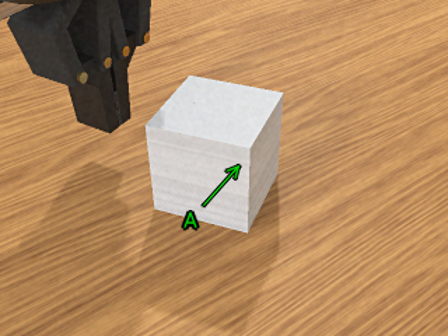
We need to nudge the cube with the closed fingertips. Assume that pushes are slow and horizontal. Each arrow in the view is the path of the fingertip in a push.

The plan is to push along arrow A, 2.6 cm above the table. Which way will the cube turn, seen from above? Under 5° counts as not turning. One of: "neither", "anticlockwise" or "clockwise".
anticlockwise
